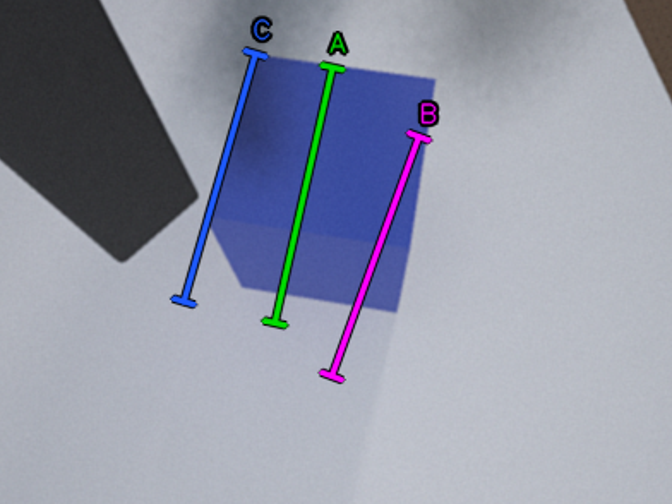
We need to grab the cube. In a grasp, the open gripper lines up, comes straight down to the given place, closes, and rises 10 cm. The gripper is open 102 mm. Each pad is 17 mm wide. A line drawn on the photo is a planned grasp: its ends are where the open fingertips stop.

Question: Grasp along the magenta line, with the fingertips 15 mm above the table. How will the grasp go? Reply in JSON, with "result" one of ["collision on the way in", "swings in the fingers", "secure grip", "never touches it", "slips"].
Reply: {"result": "secure grip"}
